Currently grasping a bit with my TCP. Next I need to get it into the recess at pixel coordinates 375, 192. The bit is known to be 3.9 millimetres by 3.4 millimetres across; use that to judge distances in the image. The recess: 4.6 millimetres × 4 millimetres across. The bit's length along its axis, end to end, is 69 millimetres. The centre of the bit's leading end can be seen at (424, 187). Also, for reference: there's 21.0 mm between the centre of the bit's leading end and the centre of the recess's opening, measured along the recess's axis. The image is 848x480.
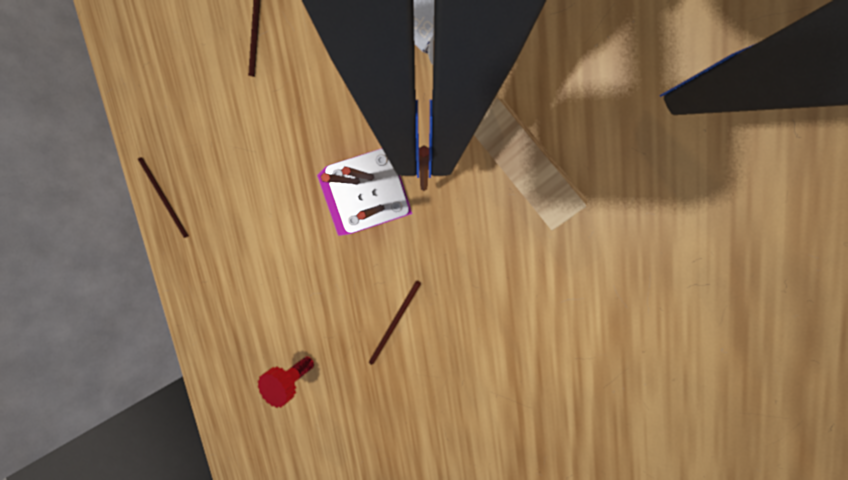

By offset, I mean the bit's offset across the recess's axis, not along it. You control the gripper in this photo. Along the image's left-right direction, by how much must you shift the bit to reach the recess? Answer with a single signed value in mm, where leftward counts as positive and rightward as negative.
+25.4 mm
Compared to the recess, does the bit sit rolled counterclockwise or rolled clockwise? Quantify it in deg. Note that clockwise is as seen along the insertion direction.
Can't tell exactly from this view: somewhere between 37° clockwise and 5° clockwise. A closer look or another angle would help.
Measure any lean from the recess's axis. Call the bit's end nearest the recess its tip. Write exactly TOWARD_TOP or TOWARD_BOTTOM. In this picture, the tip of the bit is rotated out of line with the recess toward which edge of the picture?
TOWARD_BOTTOM
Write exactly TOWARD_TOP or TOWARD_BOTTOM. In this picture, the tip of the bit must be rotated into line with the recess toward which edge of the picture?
TOWARD_TOP
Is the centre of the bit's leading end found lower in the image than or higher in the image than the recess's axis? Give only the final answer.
Higher
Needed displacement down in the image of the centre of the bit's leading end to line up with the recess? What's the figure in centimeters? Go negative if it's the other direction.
0.25
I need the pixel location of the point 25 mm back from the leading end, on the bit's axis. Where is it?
(424, 177)
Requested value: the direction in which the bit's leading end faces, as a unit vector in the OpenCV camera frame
[0.00, 0.02, 1.00]
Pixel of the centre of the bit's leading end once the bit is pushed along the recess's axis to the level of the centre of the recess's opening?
(424, 187)
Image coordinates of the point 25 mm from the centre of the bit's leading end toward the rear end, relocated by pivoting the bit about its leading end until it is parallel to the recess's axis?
(423, 186)
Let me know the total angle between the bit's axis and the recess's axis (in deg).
8°
